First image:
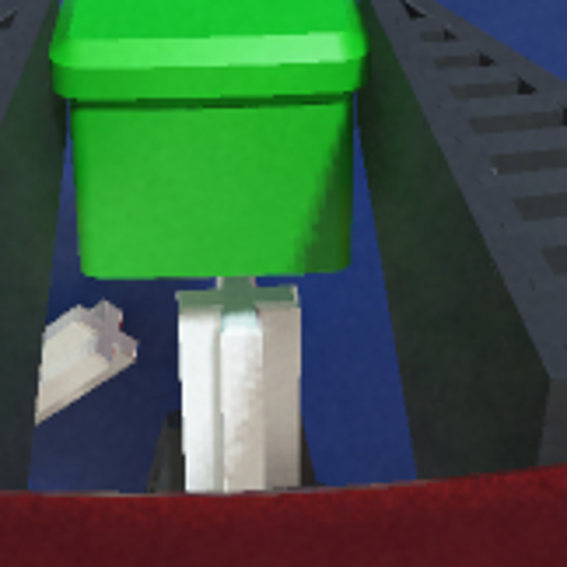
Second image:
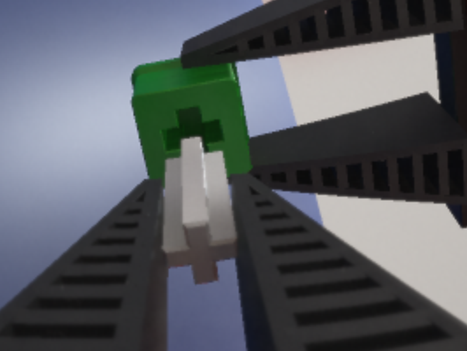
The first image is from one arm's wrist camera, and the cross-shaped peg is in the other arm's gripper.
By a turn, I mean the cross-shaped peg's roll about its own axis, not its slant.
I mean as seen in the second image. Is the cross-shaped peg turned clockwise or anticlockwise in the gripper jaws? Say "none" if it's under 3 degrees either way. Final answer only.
anticlockwise
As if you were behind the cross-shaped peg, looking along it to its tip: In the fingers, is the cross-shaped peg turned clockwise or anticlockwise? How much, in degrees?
anticlockwise, 6 degrees
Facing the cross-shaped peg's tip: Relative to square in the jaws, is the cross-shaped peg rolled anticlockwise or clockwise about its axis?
clockwise
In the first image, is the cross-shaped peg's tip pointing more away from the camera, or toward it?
toward
